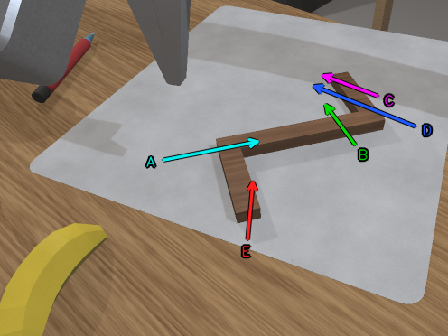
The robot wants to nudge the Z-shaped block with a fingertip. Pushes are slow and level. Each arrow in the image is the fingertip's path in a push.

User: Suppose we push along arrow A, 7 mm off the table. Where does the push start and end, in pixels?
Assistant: From (163, 159) to (257, 141)

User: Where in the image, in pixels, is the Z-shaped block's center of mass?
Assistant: (302, 134)

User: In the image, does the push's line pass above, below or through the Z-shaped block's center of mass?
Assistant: Through it

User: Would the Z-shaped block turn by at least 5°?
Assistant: No.
